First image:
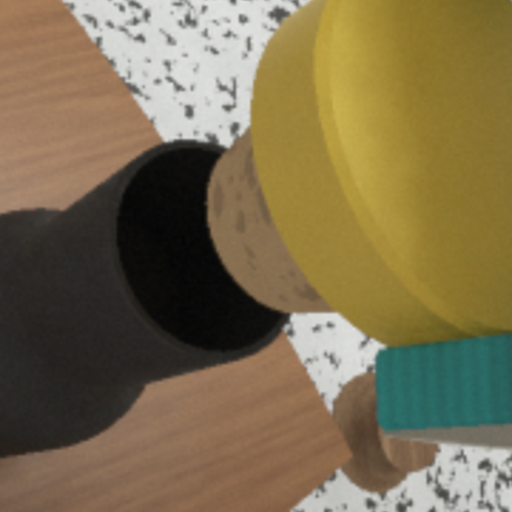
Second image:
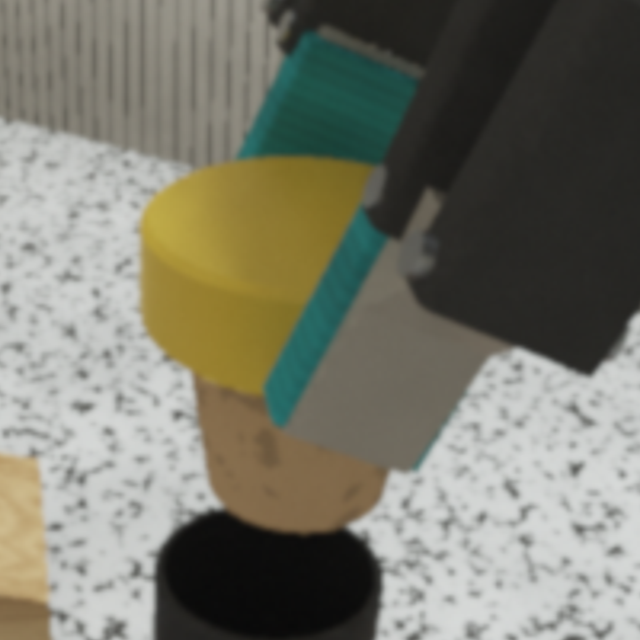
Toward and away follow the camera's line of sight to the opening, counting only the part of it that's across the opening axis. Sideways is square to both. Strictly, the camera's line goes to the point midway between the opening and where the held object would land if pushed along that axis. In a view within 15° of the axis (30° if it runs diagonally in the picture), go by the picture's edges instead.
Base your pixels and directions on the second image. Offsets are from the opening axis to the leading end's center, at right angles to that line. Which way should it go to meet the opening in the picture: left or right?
Left
